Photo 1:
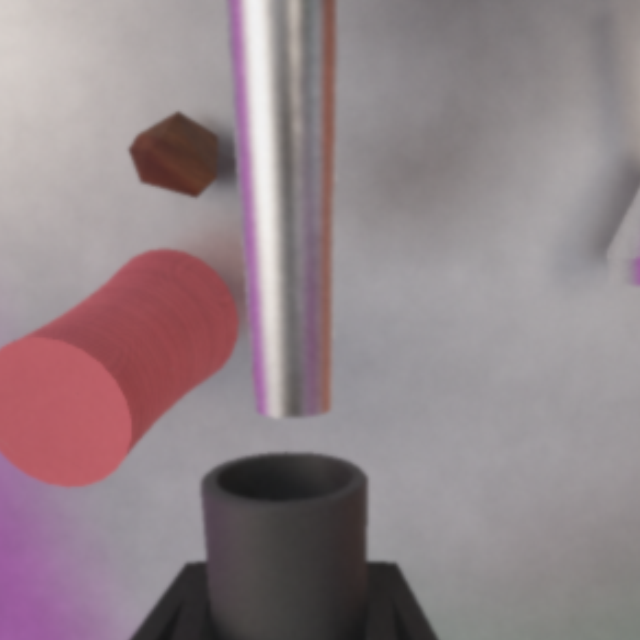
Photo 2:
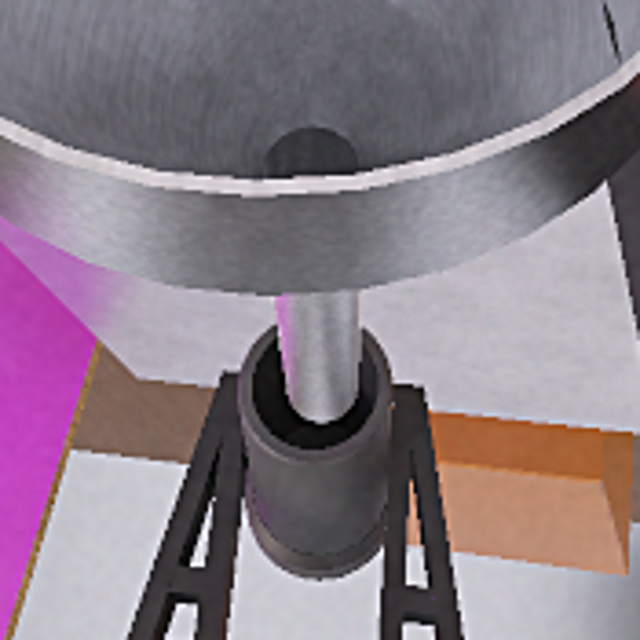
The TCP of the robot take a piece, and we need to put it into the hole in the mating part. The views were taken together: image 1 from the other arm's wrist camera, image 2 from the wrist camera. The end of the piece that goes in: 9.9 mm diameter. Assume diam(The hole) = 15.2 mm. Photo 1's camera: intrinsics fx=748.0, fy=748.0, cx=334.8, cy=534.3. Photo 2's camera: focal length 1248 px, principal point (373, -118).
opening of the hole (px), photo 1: (284, 476)
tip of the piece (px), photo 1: (293, 407)
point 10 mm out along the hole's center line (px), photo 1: (281, 387)
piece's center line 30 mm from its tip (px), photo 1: (283, 62)
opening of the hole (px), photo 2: (315, 384)
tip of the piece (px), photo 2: (322, 385)
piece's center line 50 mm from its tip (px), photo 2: (309, 142)
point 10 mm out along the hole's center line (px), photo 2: (312, 348)
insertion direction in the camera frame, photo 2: [-0.01, 0.70, 0.72]
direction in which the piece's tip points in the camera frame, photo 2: [-0.01, 0.70, 0.72]
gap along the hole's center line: 8.7 mm
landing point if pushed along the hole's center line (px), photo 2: (324, 416)
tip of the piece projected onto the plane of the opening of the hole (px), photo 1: (296, 487)

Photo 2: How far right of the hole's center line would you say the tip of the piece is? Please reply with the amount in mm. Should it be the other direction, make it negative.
0.9

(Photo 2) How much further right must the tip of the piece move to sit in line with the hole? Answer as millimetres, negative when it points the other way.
-0.9

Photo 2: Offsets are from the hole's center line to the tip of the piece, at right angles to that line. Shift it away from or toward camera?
Away

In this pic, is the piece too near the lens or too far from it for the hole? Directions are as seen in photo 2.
Too near

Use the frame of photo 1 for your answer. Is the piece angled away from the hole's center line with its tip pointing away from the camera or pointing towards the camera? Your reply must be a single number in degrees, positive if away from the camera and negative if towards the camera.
0

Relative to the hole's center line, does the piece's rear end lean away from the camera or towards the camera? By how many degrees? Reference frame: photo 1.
0°
